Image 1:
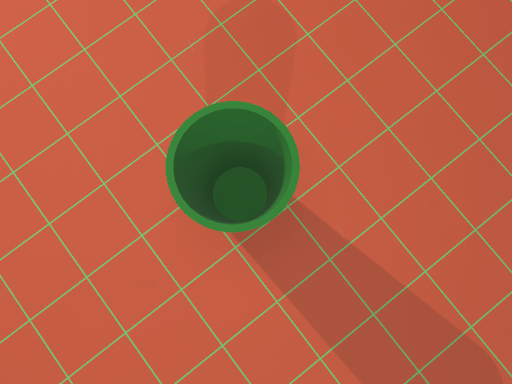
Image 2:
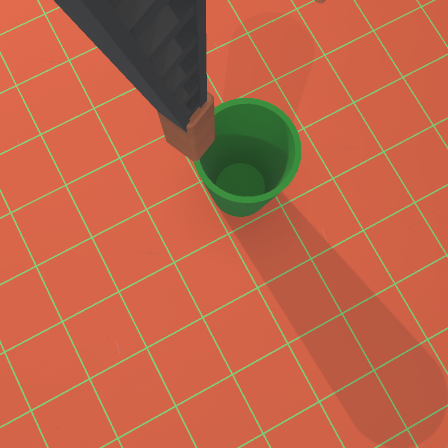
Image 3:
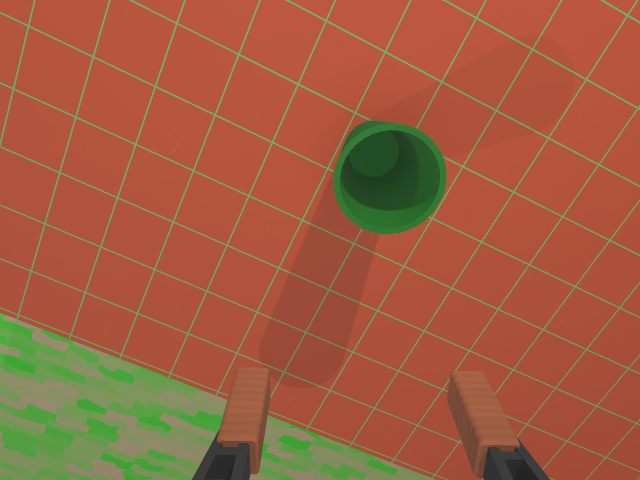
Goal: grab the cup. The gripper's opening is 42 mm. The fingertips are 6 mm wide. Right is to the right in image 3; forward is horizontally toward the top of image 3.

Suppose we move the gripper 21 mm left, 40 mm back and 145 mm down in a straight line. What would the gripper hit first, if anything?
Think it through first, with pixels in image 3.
Path of the gripper's tip: (359, 384) to (300, 277)
Height above the table: 244 mm to 99 mm
Nothing is in the way.
Answer: Nothing
